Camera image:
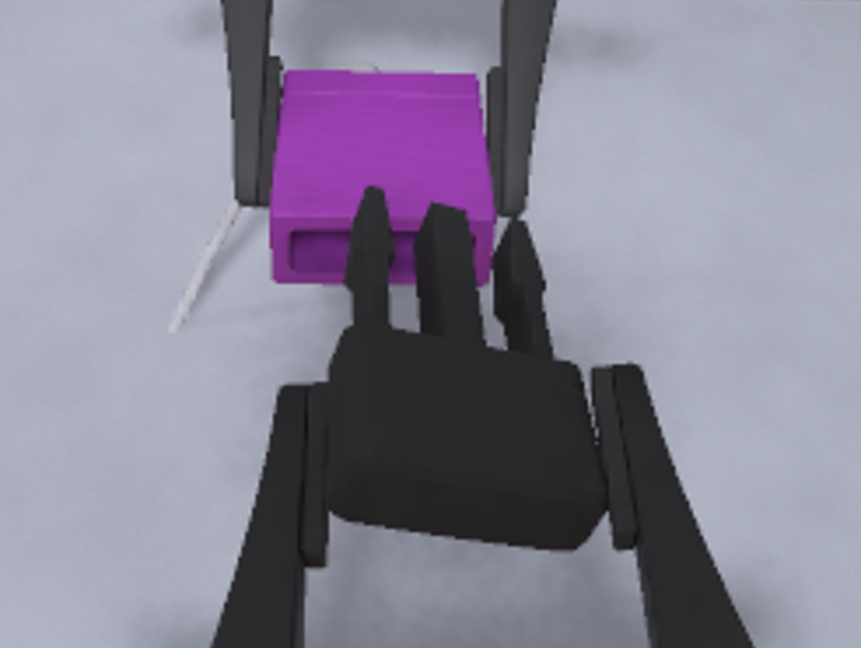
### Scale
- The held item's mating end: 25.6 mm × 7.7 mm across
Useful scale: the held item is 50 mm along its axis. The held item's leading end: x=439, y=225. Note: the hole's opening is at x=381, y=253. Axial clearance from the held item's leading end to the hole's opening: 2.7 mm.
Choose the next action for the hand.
Swing the held item's back end 4 deg to the far side, pivoting on its tip. Twist it 16 deg counterclockwise, as seen from its back end. Shift the held item 8 mm left and 7 mm to the far side. Then guide it straight in.
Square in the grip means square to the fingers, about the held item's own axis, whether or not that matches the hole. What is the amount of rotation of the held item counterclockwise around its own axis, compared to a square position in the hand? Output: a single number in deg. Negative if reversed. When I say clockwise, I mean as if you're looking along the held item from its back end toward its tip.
-22
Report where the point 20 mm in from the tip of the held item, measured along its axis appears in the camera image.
x=450, y=324
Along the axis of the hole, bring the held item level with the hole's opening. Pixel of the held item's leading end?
x=438, y=212
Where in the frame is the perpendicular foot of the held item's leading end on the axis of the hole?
x=382, y=266
